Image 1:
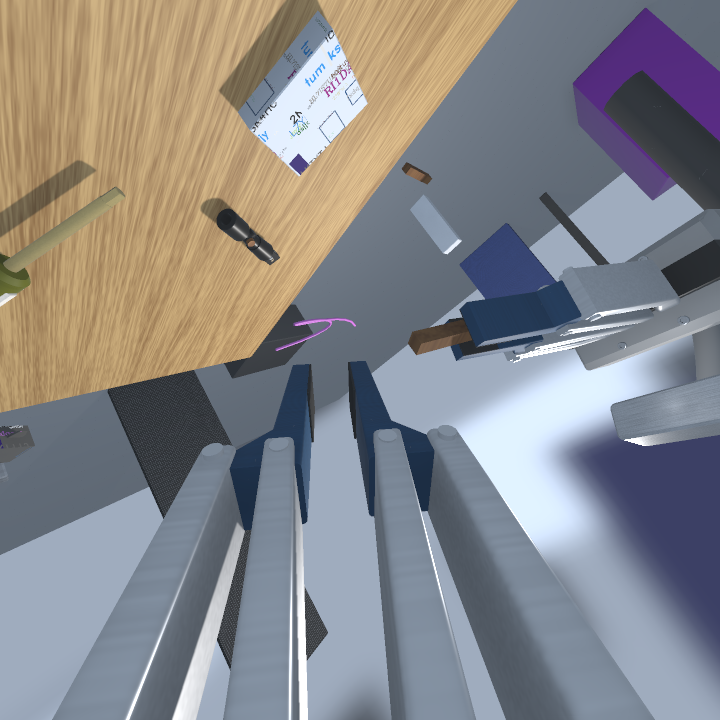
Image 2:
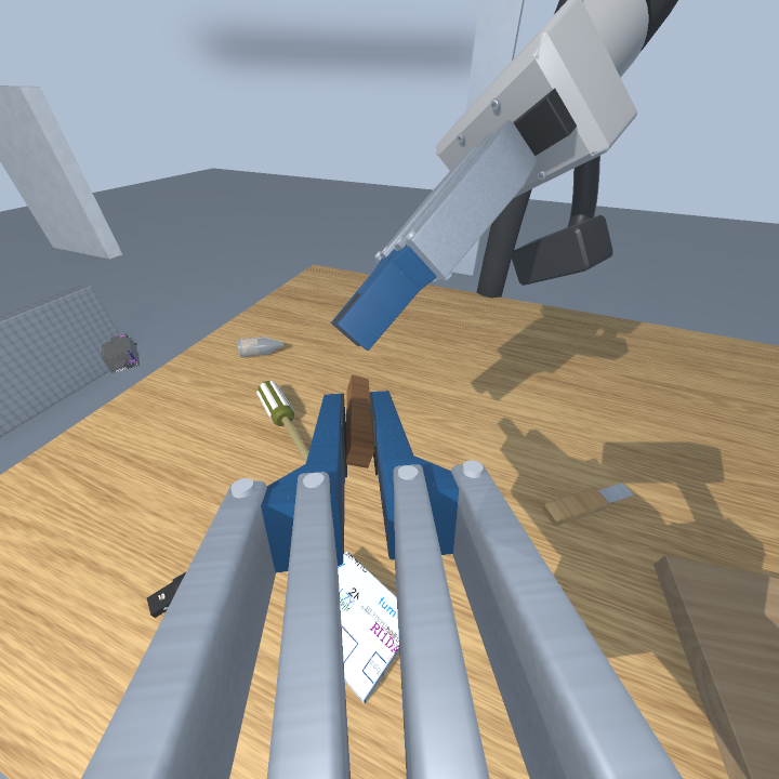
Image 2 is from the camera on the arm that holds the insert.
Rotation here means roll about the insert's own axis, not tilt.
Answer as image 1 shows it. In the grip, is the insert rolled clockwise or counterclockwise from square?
counterclockwise
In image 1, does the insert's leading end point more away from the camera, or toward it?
toward
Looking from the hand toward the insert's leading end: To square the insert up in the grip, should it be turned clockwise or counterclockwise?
counterclockwise
